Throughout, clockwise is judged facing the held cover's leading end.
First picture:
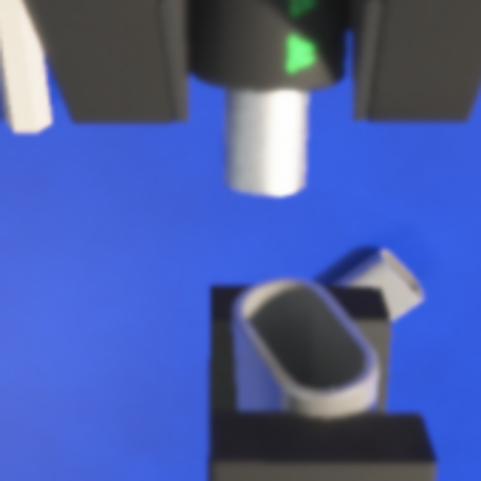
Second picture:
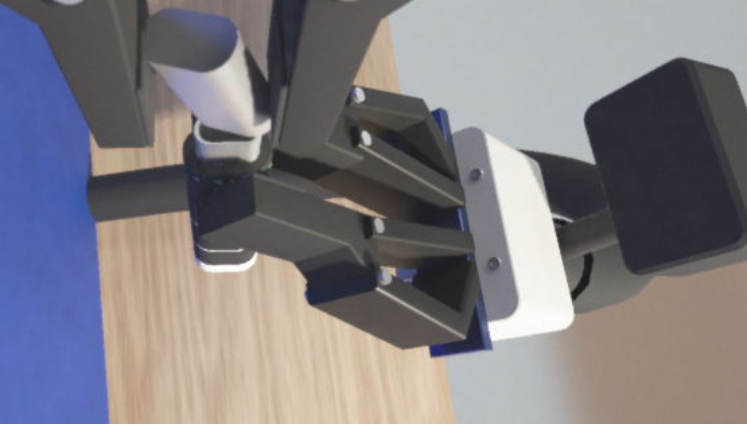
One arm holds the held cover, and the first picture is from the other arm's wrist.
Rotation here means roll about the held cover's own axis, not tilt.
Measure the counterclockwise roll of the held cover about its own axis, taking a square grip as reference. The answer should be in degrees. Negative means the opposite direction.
24
